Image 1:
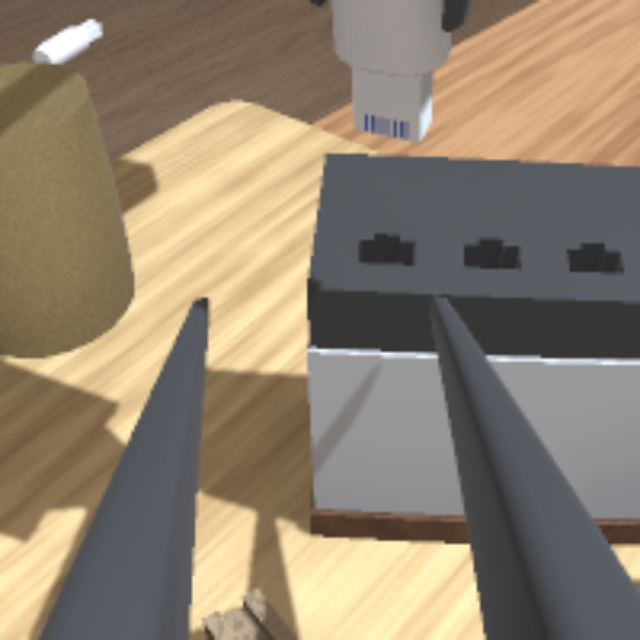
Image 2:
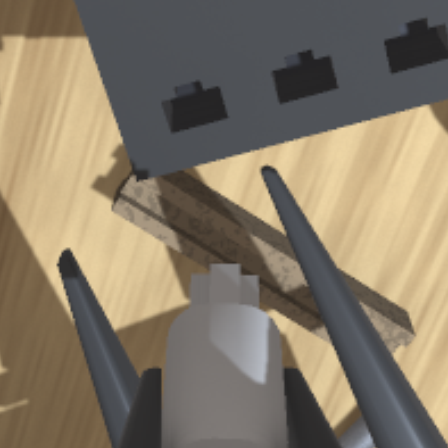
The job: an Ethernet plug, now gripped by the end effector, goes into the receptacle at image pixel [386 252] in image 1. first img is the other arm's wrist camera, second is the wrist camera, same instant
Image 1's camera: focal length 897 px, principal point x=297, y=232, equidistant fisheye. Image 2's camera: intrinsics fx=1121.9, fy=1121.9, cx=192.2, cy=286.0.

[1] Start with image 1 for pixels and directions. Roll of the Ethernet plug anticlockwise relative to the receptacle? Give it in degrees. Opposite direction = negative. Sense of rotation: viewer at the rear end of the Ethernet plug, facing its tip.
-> -17

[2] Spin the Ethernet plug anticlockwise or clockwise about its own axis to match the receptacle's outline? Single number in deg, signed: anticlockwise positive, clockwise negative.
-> +17

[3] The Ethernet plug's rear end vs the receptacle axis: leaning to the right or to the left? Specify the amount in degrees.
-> left, 2°

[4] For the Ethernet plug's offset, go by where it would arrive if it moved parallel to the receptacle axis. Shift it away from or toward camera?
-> Away

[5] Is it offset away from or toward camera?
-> Toward

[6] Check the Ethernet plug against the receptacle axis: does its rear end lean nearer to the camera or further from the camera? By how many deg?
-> nearer, 2°
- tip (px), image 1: x=393, y=126
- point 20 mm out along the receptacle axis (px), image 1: x=389, y=179
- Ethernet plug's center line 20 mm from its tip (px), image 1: x=392, y=23
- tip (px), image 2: x=224, y=290
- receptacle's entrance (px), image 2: x=194, y=110
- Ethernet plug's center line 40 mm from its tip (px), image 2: x=223, y=438
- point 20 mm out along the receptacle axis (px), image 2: x=194, y=149
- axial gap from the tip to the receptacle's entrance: 44.7 mm
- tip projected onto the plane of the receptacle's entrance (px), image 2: x=219, y=182
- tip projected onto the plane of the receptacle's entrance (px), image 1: x=386, y=309

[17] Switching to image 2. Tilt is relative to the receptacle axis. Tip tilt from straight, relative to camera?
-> 2° toward the camera.

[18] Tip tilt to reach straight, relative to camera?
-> 2° away from the camera.
